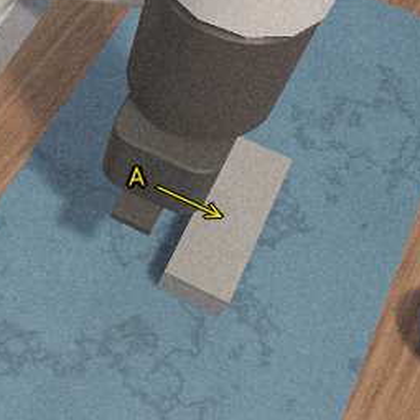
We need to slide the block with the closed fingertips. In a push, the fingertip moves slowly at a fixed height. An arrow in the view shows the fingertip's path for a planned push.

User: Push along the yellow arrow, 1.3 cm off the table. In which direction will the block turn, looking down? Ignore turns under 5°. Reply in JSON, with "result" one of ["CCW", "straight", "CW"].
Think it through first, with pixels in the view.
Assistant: The push goes from (157, 187) to (220, 216).
In the view, it goes mostly right.
The center of mass is at (226, 222).
The push's line passes through the center of mass.
Pushing right, through the center of mass, slides it with almost no turn.
Answer: {"result": "straight"}
